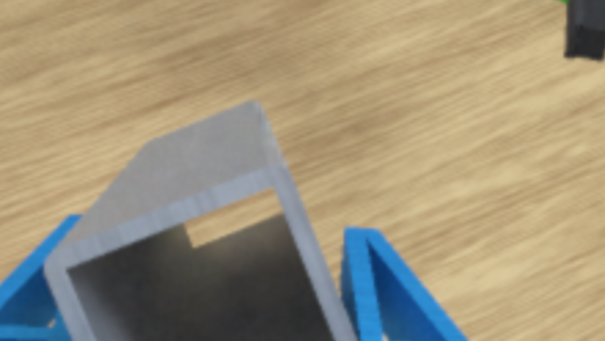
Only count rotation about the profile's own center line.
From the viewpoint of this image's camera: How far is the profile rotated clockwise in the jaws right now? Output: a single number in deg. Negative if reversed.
-24.7
